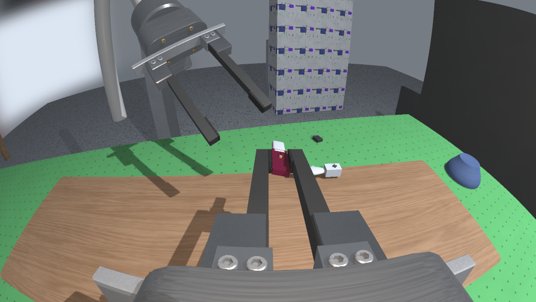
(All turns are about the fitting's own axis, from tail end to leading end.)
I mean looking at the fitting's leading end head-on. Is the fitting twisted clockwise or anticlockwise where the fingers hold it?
anticlockwise
